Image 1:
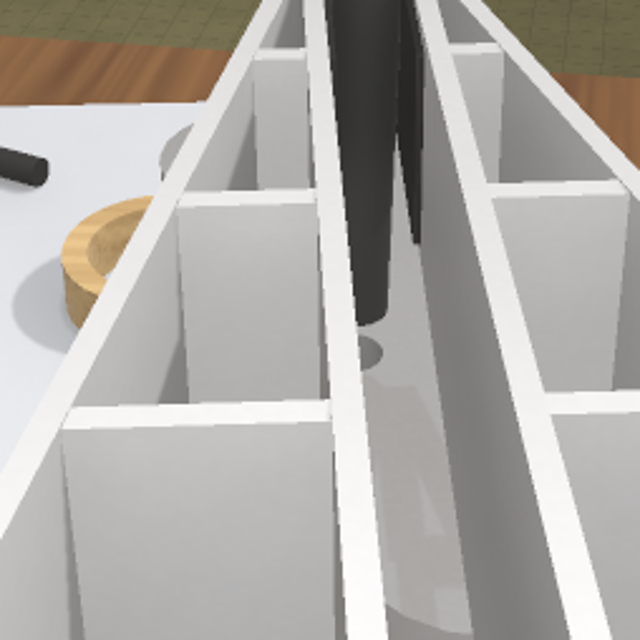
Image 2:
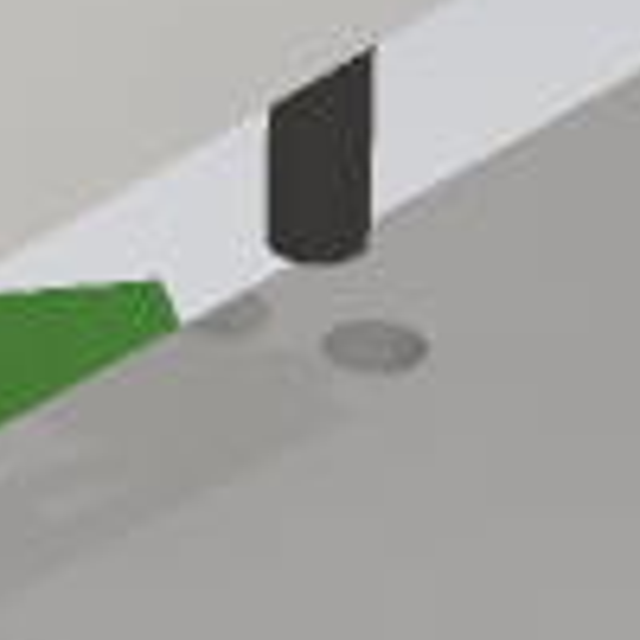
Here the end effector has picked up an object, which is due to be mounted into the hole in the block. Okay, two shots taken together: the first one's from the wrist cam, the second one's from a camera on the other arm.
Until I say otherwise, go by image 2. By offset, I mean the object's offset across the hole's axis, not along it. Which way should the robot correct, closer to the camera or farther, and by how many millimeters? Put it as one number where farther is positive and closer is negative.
+3.0 mm
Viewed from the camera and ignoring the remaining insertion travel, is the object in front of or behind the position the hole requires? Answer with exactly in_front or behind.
in_front
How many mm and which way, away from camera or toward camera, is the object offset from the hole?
3.0 mm toward the camera.
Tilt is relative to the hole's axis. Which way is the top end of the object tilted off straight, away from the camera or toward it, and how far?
Toward the camera, 2.8 degrees
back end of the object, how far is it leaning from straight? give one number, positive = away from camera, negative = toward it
-2.8°
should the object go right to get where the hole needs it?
yes
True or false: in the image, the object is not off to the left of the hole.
False
